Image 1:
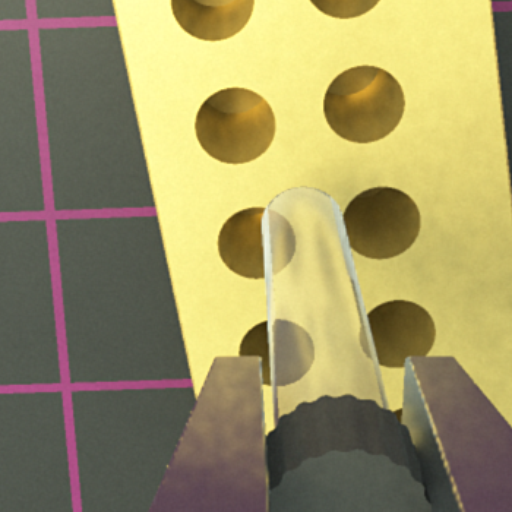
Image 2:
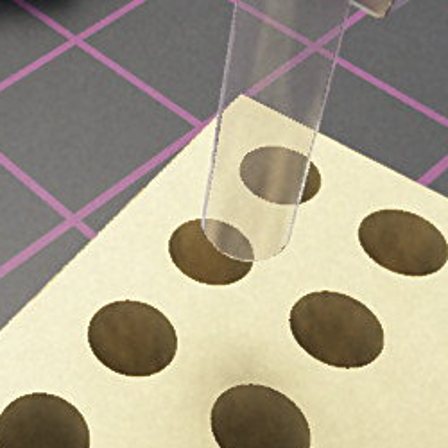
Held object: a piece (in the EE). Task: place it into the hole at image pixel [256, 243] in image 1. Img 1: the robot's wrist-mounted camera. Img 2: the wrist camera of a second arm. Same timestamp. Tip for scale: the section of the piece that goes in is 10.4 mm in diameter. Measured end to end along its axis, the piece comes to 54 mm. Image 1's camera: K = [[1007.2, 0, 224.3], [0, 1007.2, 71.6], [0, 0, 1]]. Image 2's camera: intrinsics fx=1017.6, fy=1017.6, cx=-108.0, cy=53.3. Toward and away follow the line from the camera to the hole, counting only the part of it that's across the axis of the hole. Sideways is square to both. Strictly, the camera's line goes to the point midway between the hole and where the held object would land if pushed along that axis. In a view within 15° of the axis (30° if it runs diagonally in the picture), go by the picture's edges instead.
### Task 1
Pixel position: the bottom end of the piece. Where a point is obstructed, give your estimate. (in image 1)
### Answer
(302,221)
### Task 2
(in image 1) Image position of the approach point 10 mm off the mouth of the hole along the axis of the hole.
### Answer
(258,274)
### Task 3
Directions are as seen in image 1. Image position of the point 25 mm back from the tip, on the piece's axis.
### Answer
(317,323)
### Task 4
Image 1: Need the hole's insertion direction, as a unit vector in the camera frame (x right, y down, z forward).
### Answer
[0.00, -0.27, 0.96]
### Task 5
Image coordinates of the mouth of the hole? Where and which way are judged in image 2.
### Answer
(132,337)
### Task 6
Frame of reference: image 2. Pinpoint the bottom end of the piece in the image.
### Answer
(244,229)
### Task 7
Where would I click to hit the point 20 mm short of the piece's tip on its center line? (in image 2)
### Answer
(268,115)
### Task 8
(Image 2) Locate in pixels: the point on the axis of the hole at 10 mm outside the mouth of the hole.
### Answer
(137,293)
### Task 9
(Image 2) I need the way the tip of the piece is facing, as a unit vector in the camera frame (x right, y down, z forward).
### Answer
[0.10, 0.74, 0.67]
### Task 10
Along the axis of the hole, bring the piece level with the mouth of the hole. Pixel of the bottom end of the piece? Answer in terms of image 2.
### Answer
(224,316)
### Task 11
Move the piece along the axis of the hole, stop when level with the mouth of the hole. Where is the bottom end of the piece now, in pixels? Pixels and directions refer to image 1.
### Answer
(292,168)
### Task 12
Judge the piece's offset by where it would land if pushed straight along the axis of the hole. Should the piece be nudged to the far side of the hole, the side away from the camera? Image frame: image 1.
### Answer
Yes
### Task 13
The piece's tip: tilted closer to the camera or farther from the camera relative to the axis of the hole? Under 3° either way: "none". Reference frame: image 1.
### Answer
none
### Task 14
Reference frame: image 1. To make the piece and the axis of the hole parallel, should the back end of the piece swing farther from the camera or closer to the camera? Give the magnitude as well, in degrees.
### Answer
1° closer
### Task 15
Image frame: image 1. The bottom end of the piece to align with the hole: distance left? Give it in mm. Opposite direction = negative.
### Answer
6.6
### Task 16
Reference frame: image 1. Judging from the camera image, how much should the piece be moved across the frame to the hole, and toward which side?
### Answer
6.6 mm toward the left
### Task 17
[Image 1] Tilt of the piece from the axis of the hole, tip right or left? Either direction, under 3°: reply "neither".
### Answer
neither
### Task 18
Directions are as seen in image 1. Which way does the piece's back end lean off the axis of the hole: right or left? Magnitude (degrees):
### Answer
1° left
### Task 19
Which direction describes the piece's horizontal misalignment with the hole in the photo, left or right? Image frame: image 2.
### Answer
Right
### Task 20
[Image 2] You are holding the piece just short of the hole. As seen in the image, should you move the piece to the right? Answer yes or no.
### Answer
No
